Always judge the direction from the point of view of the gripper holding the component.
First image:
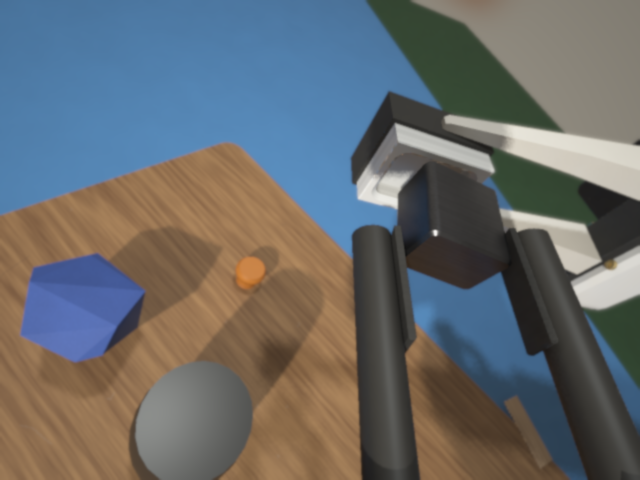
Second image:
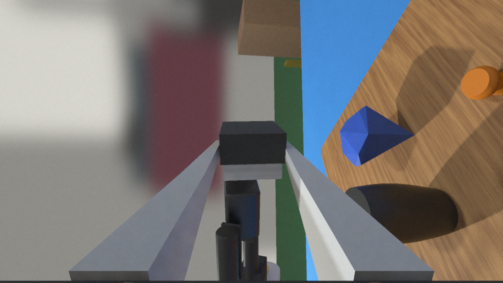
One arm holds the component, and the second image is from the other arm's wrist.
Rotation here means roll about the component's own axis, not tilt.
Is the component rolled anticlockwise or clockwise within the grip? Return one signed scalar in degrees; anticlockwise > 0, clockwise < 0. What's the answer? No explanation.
-22
